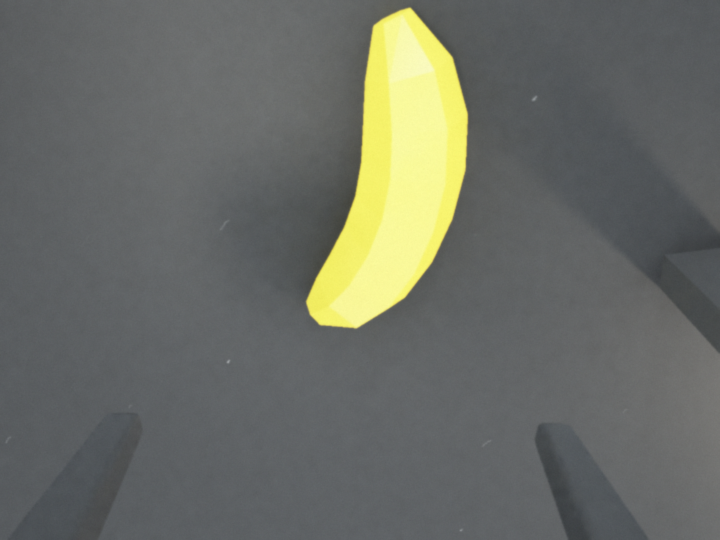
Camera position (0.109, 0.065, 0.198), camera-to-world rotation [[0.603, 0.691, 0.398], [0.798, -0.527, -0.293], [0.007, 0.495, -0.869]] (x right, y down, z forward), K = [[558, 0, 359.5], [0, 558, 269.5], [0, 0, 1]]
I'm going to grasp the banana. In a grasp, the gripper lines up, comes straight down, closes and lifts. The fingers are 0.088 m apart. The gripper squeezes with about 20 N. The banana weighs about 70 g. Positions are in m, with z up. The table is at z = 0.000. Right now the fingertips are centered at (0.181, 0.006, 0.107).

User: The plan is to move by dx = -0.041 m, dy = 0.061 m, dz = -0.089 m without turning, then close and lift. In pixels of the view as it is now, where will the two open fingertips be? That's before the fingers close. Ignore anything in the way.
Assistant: (275, 31) and (568, 43)

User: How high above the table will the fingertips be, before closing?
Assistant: 0.018 m

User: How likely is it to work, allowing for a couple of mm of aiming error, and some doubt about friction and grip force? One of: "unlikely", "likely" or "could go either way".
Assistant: unlikely

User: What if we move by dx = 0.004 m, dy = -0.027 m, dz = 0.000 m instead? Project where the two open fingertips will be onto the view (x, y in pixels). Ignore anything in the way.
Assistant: (75, 483) and (443, 491)
